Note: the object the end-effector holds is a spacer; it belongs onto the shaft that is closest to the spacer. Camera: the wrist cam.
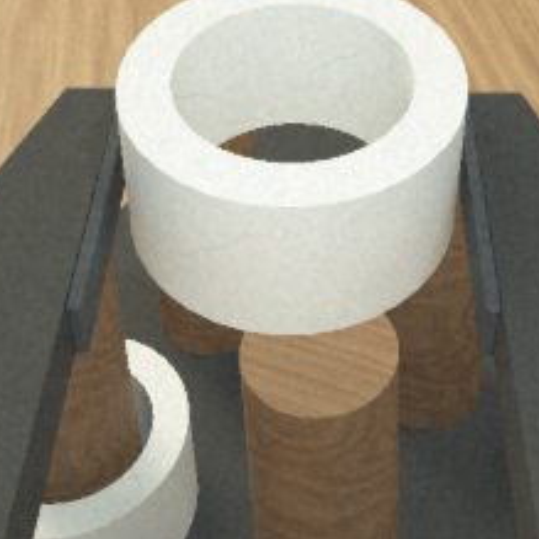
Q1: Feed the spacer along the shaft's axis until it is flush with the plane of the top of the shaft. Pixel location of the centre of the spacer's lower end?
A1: [302, 371]

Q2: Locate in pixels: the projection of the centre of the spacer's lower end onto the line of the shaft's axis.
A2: [312, 180]

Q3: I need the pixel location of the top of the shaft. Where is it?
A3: [319, 349]

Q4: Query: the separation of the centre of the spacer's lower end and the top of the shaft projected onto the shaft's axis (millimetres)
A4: 27.3

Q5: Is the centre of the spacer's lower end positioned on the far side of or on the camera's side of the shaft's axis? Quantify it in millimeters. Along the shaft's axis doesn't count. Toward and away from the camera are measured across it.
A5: 3.2 mm to the camera's side

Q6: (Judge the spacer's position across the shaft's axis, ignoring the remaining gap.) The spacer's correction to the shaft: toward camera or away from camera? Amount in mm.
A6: Away from camera, 3.2 mm.

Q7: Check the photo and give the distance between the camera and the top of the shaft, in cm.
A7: 15.0 cm

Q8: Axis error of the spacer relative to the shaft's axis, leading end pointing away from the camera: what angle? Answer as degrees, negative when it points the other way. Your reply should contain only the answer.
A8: 5

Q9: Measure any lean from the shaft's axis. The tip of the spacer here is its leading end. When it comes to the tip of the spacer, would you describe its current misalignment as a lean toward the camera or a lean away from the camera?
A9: Away

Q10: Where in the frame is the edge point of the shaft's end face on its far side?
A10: [315, 289]

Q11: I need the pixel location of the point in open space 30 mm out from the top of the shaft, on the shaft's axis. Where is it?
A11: [311, 161]

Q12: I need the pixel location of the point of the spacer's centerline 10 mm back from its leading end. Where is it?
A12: [293, 134]
